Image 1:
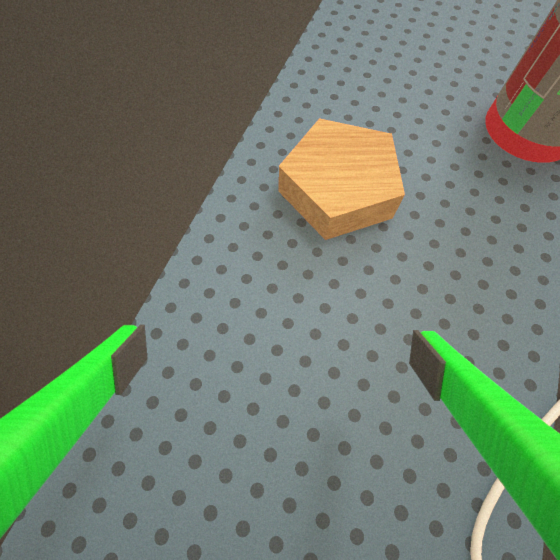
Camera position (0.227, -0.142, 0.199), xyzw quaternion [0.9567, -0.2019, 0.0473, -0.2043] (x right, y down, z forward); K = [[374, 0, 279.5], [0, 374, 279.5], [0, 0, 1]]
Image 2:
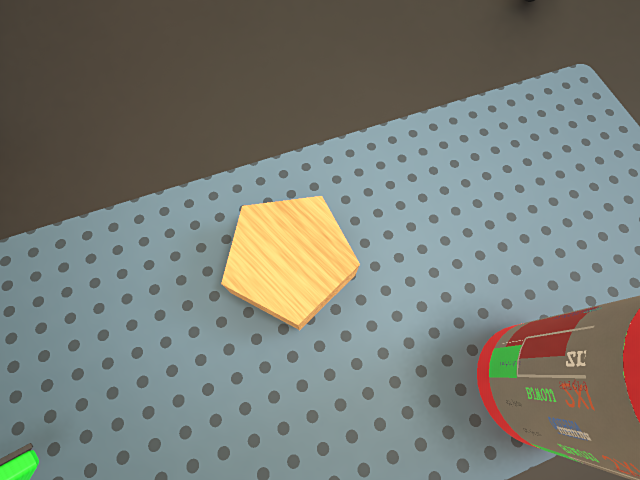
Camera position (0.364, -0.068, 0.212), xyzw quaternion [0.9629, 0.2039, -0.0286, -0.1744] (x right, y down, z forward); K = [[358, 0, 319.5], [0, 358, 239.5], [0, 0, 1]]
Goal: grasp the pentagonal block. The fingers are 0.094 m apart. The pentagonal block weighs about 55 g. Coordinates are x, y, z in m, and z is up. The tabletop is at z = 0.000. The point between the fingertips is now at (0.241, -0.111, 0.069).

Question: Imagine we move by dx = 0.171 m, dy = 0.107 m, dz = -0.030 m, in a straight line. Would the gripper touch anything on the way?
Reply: Yes

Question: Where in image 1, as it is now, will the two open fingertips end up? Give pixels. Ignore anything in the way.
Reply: (386, 88) and (539, 91)

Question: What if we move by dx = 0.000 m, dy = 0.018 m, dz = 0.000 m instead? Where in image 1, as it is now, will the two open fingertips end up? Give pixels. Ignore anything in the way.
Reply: (133, 298) and (385, 303)

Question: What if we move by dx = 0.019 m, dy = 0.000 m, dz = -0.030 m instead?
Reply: (210, 342) and (425, 346)
